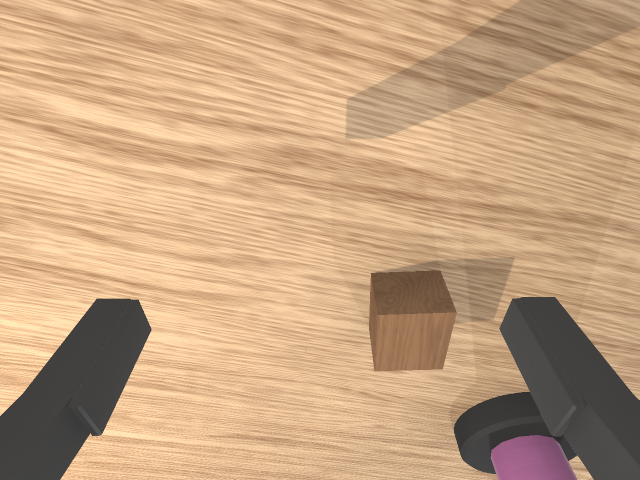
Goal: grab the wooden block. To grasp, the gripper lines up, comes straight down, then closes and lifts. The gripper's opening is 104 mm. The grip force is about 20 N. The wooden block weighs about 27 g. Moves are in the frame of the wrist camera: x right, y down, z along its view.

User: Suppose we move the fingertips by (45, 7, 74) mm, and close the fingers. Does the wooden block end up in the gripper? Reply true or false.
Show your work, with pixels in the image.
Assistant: Open fingertips: (308, 298) and (519, 298)
Their height above the table: 15 mm
Way in: clear.
The fingers overlap it by 14 mm from their tips.
Width at the pads: 35 mm
Once gripped, the pads press on it head-on.
Weight: about 27 g
Center of mass: (407, 321), 19 mm horizontally from the middle of where it's gripped
The pads can hold that.
Answer: true

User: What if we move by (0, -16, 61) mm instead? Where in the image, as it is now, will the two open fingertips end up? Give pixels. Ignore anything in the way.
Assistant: (209, 251) and (437, 250)

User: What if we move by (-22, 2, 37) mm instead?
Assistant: (136, 300) and (400, 299)
